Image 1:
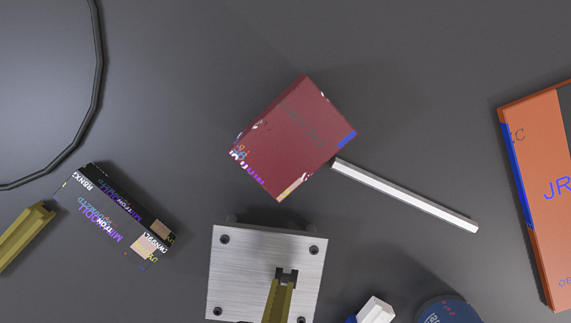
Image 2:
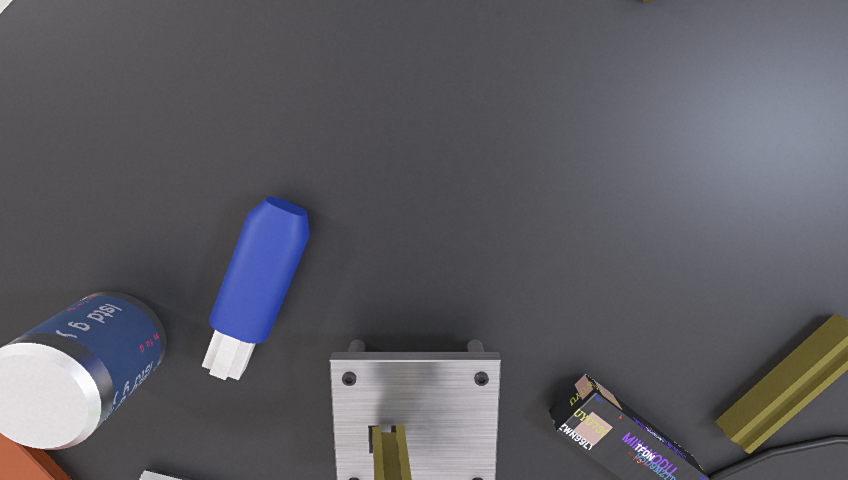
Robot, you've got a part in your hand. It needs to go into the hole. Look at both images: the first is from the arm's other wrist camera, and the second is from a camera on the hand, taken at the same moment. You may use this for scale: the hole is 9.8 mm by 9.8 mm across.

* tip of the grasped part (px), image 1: (282, 288)
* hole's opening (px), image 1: (285, 278)
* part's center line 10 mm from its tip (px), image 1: (278, 304)
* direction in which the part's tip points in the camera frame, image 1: [0.13, -0.27, 0.95]
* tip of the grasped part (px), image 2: (388, 438)
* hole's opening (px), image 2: (385, 439)
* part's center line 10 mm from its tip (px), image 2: (390, 461)
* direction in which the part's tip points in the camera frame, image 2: [-0.13, -0.26, 0.96]
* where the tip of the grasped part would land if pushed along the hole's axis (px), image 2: (389, 430)
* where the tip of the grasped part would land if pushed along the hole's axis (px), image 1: (282, 283)
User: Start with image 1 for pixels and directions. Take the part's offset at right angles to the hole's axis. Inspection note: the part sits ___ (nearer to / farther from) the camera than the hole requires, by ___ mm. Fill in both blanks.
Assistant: Farther from, 2.9 mm
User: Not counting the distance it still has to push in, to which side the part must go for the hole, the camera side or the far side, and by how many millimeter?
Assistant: To the camera side, 2.9 mm.
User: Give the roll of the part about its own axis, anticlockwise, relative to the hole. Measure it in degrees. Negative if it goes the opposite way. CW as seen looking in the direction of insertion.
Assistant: 0
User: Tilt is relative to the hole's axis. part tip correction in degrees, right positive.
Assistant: -7
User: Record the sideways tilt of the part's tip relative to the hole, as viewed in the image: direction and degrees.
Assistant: Right, 7°
